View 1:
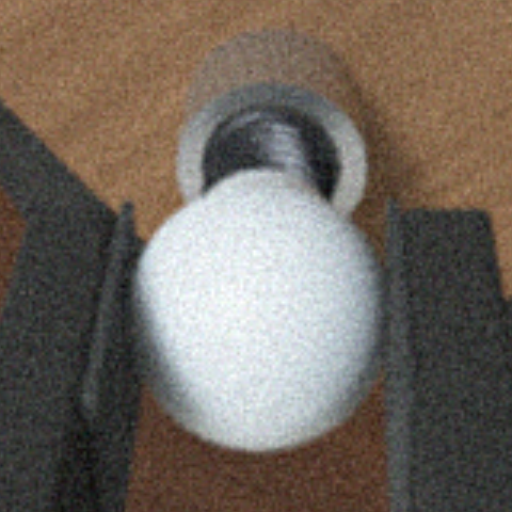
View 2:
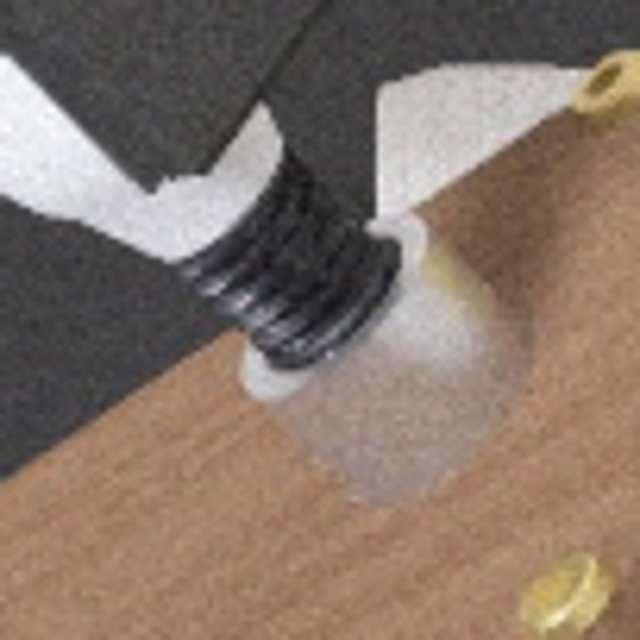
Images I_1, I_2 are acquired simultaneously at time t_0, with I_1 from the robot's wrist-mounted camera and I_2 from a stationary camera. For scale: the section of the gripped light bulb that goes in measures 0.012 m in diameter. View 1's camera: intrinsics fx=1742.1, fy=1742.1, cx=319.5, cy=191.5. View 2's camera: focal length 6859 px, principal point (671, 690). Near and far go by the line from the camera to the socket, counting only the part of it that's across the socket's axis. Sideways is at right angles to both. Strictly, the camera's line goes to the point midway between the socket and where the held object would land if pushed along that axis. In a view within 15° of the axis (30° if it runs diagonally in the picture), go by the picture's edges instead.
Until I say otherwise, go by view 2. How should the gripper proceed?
It's lined up and straight, so push it straight in.

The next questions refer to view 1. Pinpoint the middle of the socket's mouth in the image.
(271, 168)

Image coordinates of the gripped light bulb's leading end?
(268, 166)

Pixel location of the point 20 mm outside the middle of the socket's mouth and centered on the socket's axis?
(264, 284)

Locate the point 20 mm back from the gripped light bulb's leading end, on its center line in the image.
(262, 281)

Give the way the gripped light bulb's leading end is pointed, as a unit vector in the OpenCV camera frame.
[0.00, -0.48, 0.88]

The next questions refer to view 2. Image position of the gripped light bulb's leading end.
(331, 306)

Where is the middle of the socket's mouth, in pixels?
(333, 304)

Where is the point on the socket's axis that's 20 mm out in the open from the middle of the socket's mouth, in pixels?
(144, 117)

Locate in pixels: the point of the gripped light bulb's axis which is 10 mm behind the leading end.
(236, 213)

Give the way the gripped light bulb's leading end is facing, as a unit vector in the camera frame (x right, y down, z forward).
[0.64, 0.62, 0.45]

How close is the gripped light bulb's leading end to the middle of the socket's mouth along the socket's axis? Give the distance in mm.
0.2 mm

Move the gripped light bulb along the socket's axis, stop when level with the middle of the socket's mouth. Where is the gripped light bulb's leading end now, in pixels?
(332, 307)

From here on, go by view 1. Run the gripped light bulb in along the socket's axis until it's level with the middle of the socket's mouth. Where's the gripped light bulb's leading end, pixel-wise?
(268, 165)

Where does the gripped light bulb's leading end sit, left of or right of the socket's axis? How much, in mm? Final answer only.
left, 0.3 mm

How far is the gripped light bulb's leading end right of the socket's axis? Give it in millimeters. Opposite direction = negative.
-0.3
